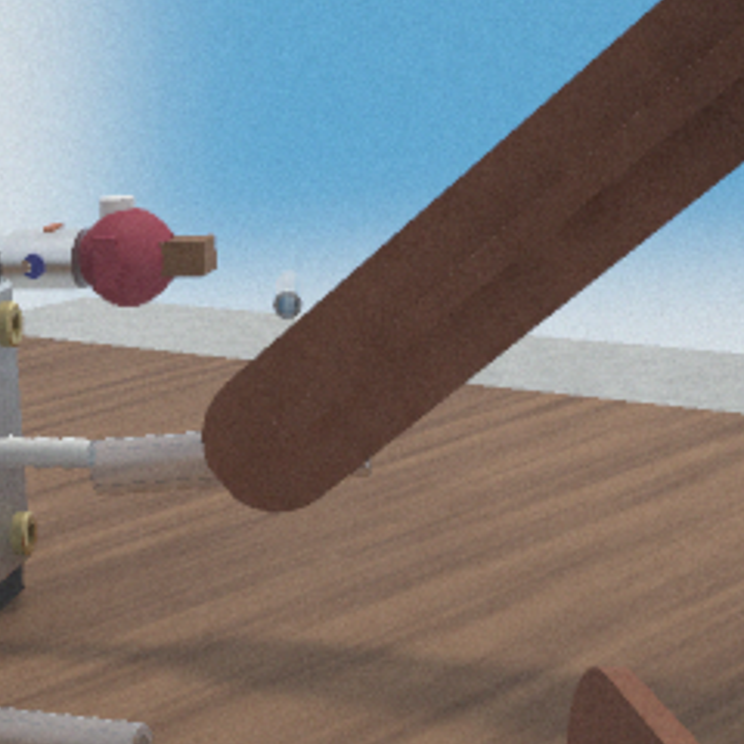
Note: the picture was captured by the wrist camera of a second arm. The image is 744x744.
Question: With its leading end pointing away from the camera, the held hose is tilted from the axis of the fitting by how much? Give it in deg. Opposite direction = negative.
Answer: -2
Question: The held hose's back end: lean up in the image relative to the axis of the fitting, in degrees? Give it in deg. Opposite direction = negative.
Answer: 5
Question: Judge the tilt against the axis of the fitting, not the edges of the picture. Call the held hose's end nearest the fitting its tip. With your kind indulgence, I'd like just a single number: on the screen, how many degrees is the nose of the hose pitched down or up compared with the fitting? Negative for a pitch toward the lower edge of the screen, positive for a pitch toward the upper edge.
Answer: -5°
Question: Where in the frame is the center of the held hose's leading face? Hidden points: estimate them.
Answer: [95, 467]
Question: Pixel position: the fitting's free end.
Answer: [91, 453]
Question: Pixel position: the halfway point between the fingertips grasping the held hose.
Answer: [233, 472]
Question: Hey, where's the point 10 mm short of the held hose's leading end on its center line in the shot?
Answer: [165, 462]
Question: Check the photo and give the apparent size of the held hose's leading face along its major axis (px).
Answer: 55 px
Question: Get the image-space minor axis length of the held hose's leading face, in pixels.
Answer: 15 px
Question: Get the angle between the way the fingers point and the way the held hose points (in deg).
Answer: 36°
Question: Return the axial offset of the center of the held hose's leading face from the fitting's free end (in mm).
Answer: 1 mm
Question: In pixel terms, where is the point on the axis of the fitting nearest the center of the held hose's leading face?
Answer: [96, 453]
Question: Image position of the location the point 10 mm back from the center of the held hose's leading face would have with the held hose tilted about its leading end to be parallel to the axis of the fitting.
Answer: [165, 469]
